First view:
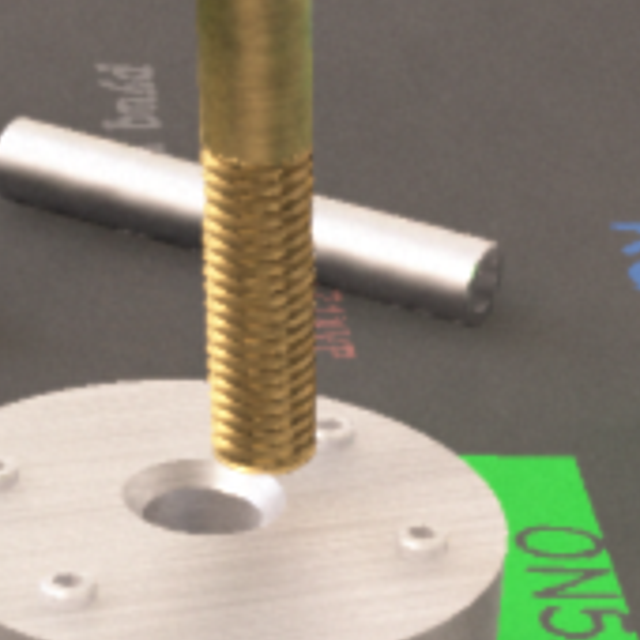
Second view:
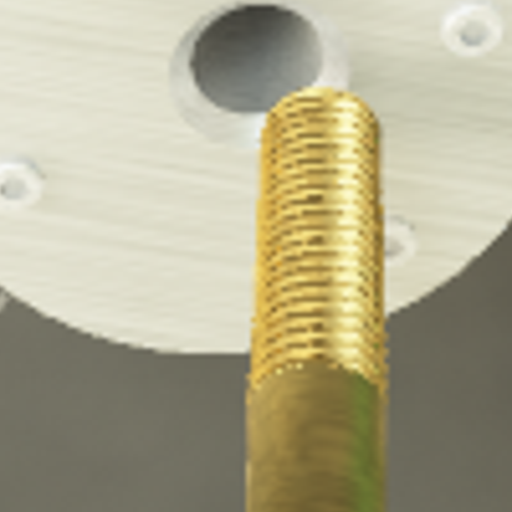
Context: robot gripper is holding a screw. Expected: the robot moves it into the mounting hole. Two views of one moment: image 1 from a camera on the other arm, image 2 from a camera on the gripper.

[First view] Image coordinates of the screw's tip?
[264, 449]

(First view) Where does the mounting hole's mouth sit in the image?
[204, 496]

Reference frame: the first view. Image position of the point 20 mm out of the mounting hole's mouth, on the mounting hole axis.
[213, 299]

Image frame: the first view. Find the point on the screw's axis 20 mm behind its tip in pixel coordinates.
[259, 261]

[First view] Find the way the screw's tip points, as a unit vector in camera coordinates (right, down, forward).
[-0.03, 0.81, 0.59]

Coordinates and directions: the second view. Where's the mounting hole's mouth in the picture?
[259, 74]

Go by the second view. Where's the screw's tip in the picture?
[320, 131]

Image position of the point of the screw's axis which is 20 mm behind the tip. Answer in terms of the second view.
[318, 295]

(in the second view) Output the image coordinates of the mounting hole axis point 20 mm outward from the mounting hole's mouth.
[284, 220]

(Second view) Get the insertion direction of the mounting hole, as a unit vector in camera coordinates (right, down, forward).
[0.00, -0.64, 0.77]

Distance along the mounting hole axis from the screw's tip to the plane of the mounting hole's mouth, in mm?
5 mm

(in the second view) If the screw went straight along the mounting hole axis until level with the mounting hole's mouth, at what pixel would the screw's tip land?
[313, 97]

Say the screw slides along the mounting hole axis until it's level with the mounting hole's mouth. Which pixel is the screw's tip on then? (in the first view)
[261, 496]

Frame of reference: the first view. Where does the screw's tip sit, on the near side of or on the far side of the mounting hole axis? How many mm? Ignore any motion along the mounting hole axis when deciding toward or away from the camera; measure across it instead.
1 mm to the far side

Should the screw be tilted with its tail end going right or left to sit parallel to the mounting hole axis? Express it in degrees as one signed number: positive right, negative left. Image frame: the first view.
+4

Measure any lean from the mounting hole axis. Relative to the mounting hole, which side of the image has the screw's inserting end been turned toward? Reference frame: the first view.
Right

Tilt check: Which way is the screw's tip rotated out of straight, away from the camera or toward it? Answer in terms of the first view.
The tip is rotated 6° away from the camera.

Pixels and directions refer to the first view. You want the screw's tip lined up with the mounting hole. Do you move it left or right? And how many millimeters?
5 mm left

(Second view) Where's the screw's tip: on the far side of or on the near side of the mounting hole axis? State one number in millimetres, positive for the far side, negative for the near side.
+3

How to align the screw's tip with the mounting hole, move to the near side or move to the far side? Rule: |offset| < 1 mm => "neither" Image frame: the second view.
near side
